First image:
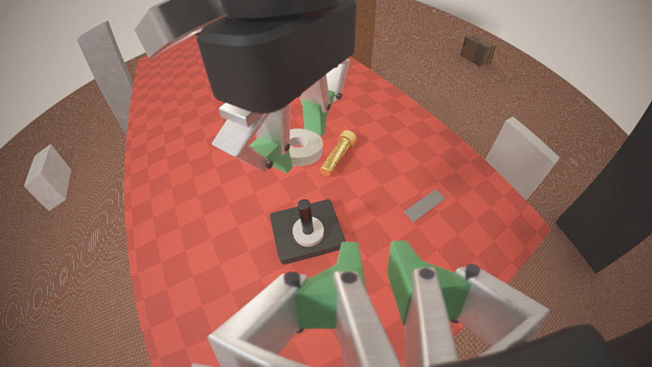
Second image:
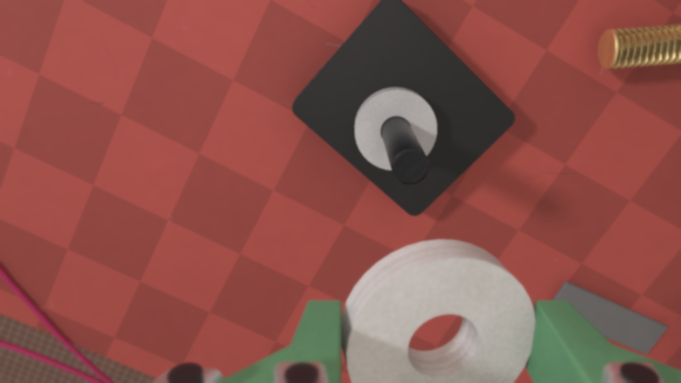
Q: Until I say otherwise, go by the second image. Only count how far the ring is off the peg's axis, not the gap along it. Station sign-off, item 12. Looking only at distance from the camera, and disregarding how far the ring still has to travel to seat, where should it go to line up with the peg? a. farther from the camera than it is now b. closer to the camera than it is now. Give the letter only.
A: b

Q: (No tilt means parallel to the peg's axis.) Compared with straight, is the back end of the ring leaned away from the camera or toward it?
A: Away from the camera

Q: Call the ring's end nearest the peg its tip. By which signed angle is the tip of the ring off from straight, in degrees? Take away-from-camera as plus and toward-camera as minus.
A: -3°

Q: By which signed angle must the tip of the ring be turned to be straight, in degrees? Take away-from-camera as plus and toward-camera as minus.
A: +3°

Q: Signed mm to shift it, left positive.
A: -7 mm

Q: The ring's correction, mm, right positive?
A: 7 mm

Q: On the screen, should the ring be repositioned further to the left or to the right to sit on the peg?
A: It should be repositioned further to the right.

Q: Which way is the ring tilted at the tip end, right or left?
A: Left
